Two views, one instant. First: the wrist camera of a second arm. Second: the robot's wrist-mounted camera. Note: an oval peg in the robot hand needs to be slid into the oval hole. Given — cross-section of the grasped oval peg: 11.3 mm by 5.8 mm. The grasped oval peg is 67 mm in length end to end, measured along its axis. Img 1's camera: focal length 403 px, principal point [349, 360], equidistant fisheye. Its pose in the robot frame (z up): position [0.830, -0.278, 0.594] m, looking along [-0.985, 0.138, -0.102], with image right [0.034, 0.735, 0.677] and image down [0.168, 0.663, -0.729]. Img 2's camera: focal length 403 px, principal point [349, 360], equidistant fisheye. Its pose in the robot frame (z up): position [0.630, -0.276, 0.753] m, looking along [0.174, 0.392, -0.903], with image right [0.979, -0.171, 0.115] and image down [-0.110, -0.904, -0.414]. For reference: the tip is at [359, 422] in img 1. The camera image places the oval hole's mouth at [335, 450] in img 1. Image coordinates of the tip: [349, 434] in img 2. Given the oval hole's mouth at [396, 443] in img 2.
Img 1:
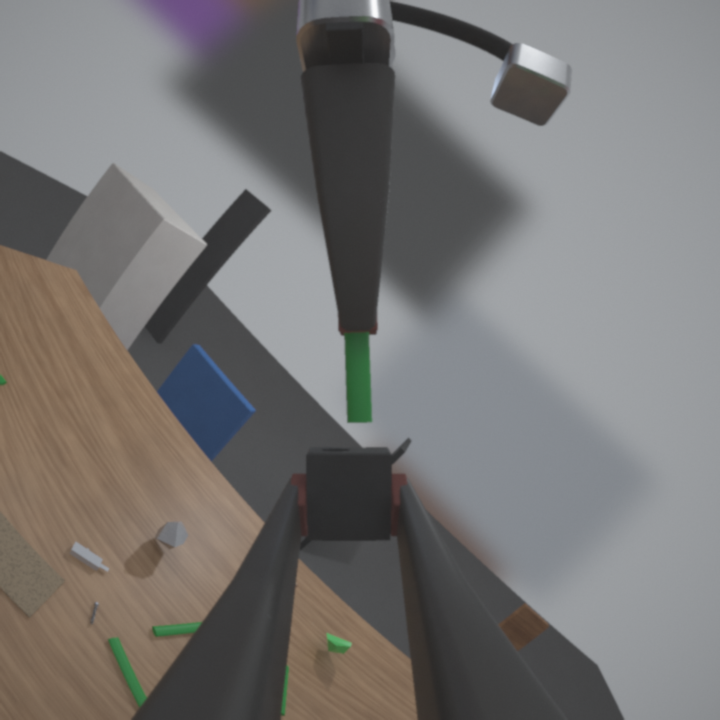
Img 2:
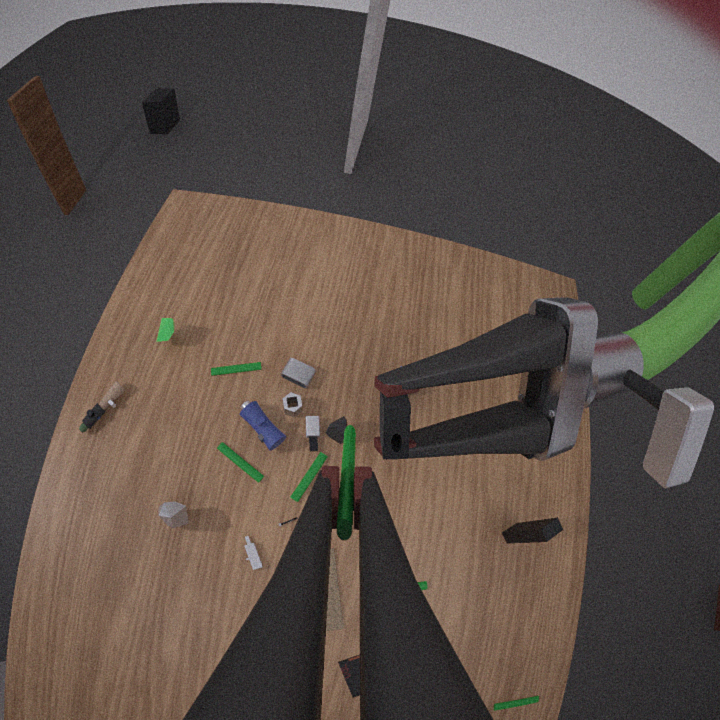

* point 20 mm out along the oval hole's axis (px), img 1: [335, 398]
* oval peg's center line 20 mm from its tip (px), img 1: [358, 377]
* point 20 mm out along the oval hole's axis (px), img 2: [400, 463]
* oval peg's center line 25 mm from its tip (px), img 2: [348, 463]
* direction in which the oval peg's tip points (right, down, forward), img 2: [0.03, -0.35, 0.94]
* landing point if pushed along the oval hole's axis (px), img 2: [350, 427]
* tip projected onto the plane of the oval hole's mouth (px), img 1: [359, 440]

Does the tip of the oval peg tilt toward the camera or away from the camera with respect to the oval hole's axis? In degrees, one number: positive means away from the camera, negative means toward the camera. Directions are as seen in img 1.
-1

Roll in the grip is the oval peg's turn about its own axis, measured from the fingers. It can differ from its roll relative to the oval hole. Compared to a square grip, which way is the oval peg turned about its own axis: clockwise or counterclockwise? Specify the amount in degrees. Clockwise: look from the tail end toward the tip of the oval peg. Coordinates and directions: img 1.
0°

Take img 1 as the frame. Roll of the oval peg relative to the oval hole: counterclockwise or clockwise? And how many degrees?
clockwise, 2°

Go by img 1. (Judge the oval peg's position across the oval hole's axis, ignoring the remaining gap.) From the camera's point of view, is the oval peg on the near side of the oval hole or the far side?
The far side.

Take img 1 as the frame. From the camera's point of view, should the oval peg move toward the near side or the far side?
Toward the near side.

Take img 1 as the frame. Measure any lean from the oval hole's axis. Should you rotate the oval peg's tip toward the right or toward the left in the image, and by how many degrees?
Toward the left, 2°

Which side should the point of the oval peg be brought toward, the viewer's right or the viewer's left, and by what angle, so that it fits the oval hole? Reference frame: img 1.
The viewer's left, 2°
